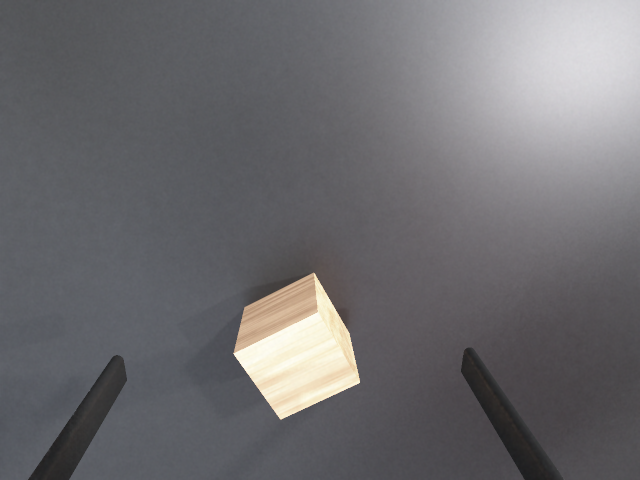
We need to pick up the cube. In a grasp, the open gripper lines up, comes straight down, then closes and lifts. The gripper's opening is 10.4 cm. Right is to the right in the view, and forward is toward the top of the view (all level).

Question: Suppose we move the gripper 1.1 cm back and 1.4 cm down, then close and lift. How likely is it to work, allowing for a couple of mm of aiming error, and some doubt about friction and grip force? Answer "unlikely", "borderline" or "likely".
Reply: borderline

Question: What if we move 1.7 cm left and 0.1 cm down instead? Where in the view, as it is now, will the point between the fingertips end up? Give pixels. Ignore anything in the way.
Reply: (244, 363)

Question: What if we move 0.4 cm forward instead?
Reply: (297, 353)

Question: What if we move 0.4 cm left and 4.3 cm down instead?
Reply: (287, 299)

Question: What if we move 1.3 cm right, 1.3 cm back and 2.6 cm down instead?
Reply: (330, 349)
